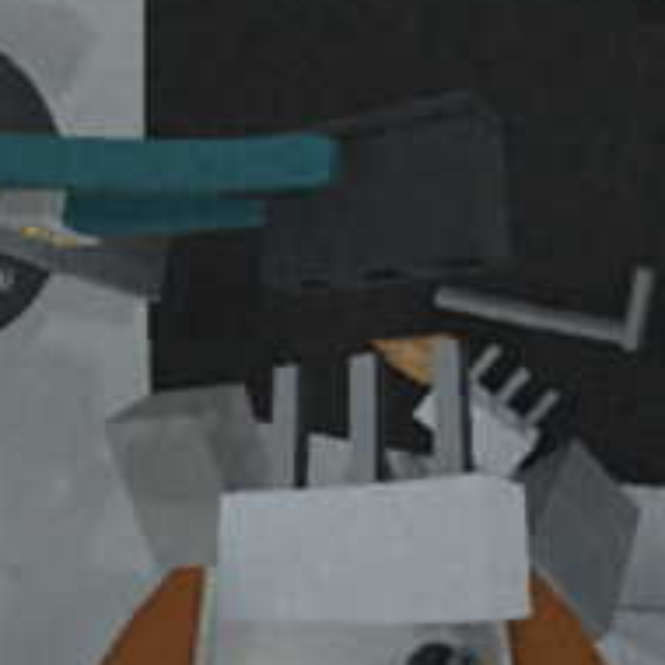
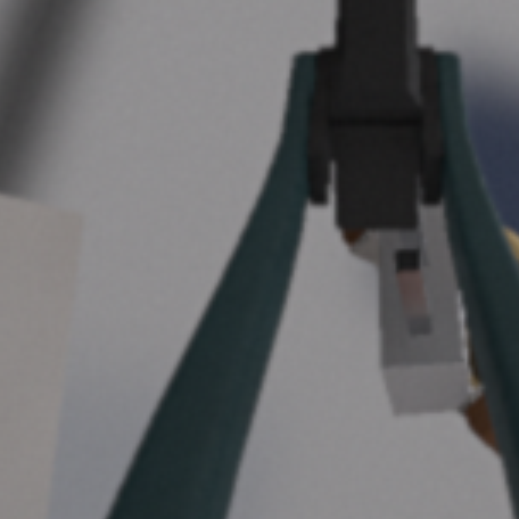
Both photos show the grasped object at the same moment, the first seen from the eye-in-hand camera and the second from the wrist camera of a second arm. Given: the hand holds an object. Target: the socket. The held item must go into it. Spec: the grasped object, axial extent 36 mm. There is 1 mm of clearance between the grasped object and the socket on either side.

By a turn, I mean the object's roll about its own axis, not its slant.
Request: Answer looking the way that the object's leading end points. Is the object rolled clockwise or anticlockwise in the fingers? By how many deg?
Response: 30 degrees anticlockwise
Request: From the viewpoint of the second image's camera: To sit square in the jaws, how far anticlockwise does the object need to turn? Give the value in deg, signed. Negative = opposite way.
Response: 30
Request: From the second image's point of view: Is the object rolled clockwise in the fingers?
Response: Yes
